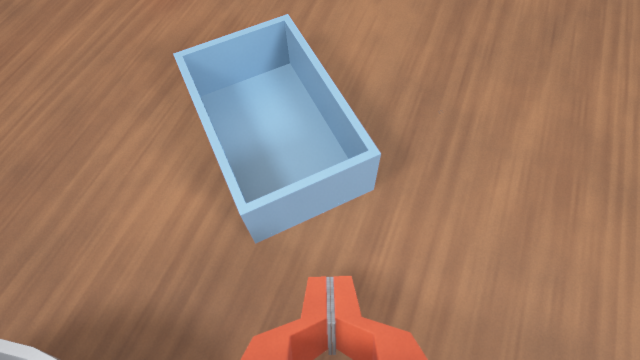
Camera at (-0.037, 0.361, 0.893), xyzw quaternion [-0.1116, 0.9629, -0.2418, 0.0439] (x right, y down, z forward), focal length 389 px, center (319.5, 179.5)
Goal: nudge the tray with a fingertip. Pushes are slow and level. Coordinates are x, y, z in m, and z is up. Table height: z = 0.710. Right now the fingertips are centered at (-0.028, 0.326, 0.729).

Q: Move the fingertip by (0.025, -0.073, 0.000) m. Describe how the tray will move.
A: It slides, and turns counterclockwise by about 10° (seen from above).

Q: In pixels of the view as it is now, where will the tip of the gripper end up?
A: (315, 138)

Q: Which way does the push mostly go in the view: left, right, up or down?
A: up

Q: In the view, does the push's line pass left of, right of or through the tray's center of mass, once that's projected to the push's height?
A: Right of it
